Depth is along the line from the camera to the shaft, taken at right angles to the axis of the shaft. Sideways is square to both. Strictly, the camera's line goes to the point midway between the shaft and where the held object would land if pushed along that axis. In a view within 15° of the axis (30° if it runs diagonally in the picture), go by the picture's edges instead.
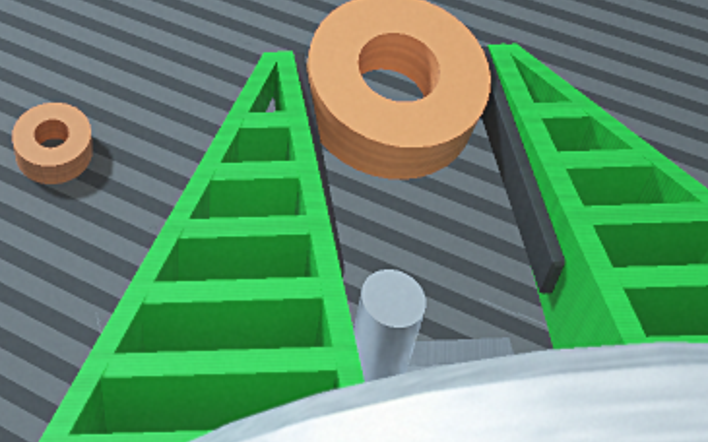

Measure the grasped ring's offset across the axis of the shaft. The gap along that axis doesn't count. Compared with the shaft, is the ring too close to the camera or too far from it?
Too far
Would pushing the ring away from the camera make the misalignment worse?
Yes
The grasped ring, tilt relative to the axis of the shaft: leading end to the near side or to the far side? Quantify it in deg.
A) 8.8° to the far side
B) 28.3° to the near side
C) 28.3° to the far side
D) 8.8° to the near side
A
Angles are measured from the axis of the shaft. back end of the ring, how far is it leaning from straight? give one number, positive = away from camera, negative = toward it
-8.8°
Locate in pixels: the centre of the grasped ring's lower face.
x=386, y=102
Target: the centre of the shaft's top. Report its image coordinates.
x=393, y=297
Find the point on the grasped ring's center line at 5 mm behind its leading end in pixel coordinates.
x=394, y=81
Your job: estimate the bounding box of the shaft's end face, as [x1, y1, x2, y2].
[361, 269, 425, 327]
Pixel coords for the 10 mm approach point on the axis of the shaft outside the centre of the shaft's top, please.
x=403, y=259
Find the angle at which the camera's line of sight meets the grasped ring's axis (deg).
31.8°
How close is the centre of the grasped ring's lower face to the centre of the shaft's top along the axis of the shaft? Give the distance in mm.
35 mm
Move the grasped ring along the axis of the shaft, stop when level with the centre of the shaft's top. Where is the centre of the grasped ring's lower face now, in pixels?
x=355, y=258
